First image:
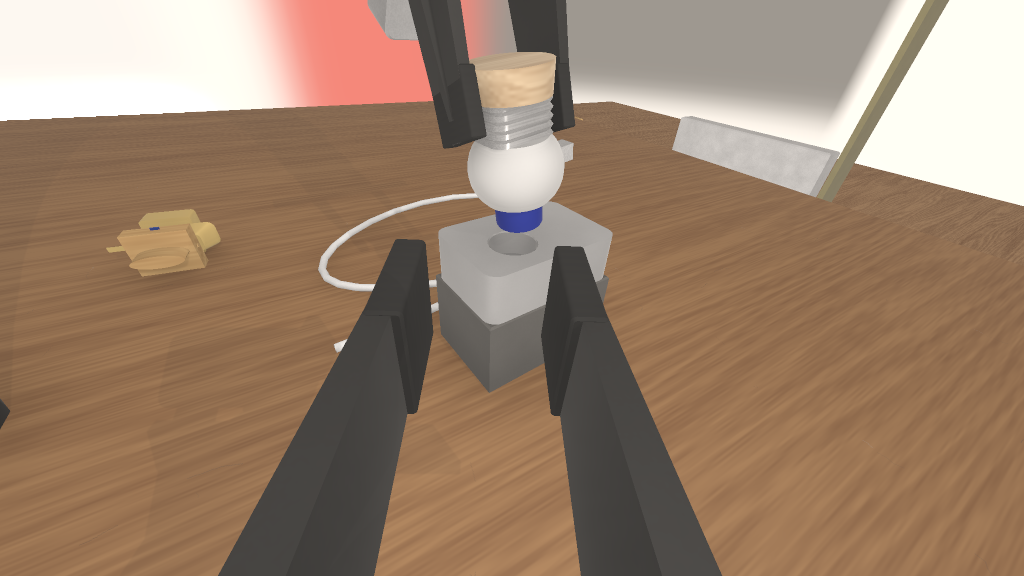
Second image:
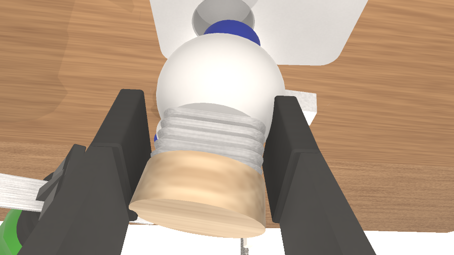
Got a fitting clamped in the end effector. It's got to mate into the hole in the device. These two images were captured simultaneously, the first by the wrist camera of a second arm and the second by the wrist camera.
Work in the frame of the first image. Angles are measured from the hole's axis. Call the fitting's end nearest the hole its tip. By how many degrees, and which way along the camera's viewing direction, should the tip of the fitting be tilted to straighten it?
5° toward the camera
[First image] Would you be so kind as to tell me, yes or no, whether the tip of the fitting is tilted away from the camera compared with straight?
Yes
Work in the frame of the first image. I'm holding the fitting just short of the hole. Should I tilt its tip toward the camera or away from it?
Toward the camera.
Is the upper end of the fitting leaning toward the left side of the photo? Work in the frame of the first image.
Yes
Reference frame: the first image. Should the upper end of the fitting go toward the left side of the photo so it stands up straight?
No
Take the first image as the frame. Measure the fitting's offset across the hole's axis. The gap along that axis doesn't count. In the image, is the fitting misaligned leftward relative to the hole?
No
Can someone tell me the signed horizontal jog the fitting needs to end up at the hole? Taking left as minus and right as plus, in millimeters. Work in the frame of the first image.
-2.6 mm
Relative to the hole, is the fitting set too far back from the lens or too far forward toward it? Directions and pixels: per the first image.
Too far back from the lens, 1.8 mm.
